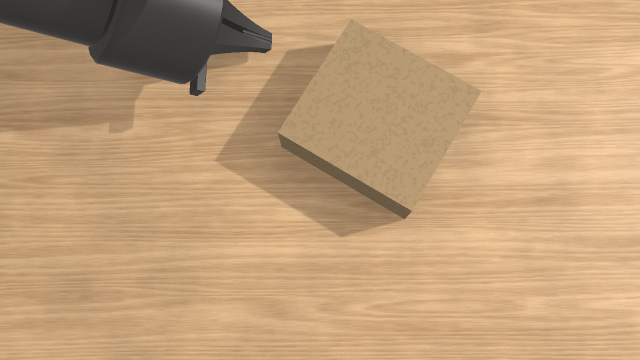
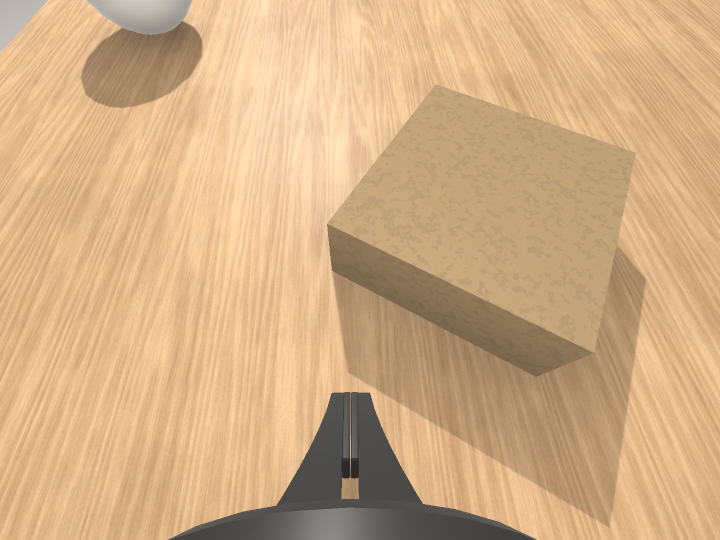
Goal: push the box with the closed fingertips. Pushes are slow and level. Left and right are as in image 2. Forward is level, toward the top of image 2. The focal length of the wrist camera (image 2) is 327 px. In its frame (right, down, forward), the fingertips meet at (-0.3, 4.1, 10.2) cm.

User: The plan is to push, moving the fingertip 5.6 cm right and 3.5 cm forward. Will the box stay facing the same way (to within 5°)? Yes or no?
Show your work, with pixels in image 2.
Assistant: The push goes from (350, 400) to (505, 300).
In image 2, it goes mostly right.
The center of mass is at (479, 213). Projected to the push's height, it's at (477, 218).
The push's line passes below the center of mass.
Pushing right, below the center of mass, turns it counterclockwise.
Answer: No
